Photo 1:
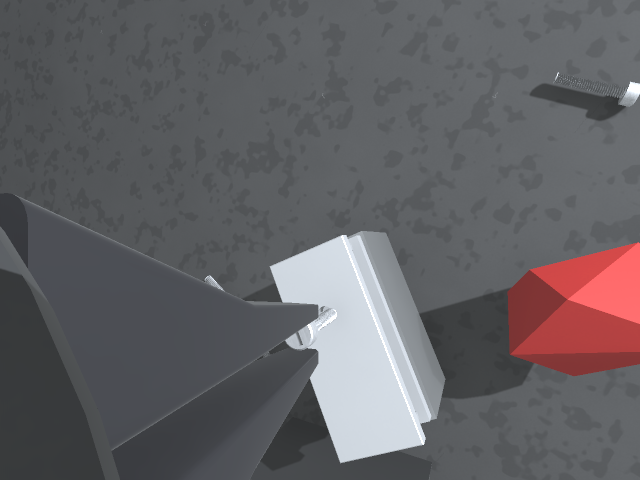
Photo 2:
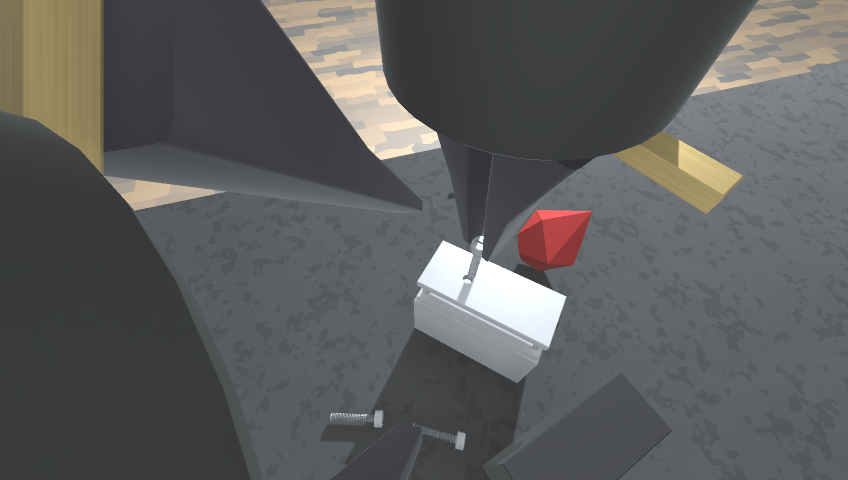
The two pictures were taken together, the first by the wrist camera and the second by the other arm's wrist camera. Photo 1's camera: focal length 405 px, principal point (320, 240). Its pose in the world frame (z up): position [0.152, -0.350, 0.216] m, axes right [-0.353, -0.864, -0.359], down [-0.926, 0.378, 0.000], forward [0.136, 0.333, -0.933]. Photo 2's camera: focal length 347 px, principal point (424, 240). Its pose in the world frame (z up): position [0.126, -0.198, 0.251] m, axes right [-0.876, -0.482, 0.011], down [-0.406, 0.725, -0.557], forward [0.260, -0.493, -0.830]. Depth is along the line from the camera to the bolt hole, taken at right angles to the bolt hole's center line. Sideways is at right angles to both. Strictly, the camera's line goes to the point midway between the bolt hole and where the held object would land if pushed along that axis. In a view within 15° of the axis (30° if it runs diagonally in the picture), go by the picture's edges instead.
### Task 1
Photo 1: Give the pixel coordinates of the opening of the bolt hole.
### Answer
(325, 313)
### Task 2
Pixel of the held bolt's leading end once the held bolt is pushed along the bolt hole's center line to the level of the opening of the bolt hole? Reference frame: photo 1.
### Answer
(332, 314)
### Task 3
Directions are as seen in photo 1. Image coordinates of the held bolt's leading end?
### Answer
(331, 314)
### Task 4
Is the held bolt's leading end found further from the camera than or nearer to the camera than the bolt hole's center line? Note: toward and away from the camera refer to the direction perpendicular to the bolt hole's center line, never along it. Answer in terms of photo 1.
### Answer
Nearer
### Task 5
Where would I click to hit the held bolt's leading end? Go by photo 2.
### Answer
(471, 275)
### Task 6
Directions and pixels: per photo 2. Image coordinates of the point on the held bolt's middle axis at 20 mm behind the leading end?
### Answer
(477, 256)
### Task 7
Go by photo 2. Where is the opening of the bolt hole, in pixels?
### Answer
(467, 279)
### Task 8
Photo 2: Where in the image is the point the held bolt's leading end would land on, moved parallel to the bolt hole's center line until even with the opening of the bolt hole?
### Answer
(471, 276)
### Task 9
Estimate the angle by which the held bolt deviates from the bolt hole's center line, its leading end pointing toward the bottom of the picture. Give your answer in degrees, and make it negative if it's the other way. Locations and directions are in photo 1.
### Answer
-1
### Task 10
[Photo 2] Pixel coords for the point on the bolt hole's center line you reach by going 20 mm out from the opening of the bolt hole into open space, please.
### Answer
(472, 261)
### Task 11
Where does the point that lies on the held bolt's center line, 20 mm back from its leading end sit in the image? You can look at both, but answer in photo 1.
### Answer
(312, 325)
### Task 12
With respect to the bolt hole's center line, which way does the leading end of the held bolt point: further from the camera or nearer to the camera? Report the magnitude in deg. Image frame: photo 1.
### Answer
Further, 2 deg
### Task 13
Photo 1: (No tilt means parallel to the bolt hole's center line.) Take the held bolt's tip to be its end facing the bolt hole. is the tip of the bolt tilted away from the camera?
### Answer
yes
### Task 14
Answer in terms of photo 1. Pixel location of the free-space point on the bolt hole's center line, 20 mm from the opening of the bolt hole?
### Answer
(303, 324)
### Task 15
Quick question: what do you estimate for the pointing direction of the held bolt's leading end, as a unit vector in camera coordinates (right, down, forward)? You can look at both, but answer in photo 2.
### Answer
[-0.04, 0.57, 0.82]
